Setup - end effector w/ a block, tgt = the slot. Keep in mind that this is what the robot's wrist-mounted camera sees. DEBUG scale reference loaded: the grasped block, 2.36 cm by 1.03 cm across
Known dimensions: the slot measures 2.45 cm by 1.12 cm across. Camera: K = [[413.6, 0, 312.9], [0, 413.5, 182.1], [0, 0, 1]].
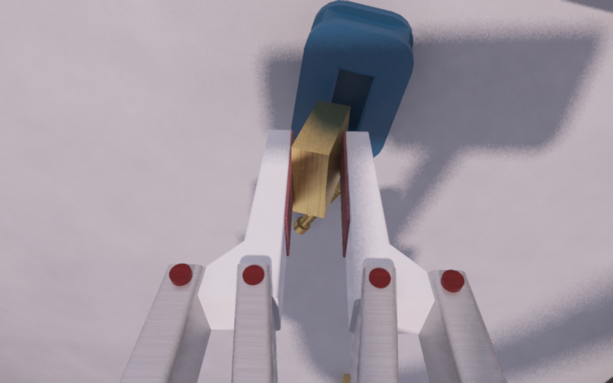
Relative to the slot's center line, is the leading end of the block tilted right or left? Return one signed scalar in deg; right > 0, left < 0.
8
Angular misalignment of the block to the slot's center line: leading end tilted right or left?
Right
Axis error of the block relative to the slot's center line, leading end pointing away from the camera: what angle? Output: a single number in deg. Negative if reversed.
4
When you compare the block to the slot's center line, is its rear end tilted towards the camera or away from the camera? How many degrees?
Towards, 4°
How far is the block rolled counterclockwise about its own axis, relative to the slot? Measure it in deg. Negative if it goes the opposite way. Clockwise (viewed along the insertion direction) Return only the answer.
9
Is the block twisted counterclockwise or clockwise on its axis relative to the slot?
Counterclockwise
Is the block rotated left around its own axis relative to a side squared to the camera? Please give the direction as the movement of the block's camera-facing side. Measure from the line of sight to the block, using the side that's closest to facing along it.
Yes
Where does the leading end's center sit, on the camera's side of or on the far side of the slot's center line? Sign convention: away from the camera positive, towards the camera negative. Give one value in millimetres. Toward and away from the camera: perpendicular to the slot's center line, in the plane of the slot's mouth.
5.3
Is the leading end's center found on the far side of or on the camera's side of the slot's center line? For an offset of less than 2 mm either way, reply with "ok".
Far side
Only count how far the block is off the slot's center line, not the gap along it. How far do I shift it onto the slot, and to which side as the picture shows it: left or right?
3.4 mm to the right
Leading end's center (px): (331, 135)
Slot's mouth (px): (347, 106)
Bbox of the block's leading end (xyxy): [315, 100, 350, 166]
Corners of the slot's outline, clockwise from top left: (338, 70), (373, 78), (355, 138), (324, 130)
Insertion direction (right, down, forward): [0.16, -0.70, 0.70]
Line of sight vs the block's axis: 36°
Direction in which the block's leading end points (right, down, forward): [0.28, -0.62, 0.73]
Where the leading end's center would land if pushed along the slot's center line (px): (335, 117)
